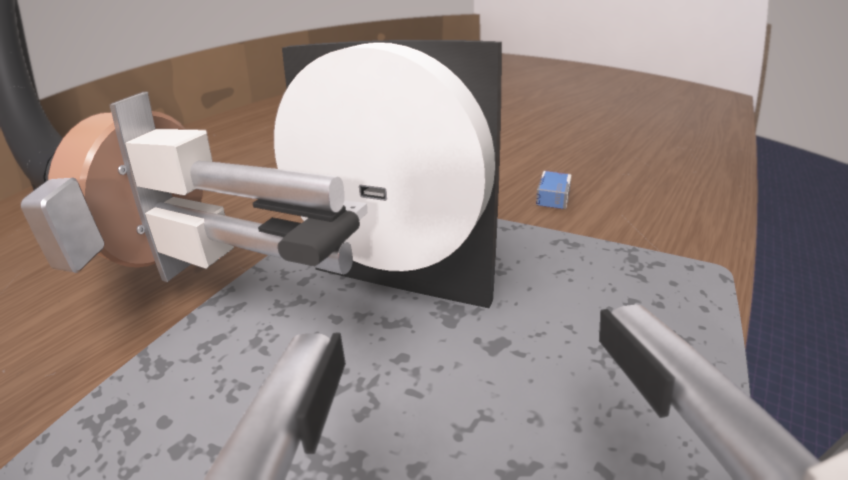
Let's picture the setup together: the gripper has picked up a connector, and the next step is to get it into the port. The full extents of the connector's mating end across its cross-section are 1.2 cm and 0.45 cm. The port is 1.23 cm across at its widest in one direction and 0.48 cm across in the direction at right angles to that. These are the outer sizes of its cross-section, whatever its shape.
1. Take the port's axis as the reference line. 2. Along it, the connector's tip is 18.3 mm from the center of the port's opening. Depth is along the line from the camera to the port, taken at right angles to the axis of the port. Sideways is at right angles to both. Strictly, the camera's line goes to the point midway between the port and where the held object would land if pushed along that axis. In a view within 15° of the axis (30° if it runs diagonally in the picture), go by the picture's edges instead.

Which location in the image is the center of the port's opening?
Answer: (372, 192)
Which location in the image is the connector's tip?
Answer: (354, 206)
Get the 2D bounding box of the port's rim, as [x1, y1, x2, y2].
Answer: [360, 185, 385, 199]
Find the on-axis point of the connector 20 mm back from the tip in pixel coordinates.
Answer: (328, 227)
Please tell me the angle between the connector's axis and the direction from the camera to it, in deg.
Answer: 37.1
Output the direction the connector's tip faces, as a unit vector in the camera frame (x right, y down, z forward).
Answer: [0.34, -0.44, 0.83]
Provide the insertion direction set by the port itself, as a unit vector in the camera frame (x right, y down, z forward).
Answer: [0.38, -0.47, 0.79]
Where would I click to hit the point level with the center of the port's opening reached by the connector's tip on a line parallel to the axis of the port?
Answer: (375, 188)
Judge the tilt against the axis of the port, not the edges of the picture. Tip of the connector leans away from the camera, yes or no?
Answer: Yes
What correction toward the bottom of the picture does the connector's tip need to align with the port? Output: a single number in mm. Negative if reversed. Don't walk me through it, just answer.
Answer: 0.5
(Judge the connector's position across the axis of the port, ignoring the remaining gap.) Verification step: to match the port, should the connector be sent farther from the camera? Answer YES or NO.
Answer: YES
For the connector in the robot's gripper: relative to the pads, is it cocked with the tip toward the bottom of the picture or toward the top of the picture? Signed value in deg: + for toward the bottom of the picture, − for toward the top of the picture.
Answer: 2.6
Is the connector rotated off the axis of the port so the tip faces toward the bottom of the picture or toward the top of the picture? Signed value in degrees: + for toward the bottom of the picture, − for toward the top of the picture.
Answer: 0.3
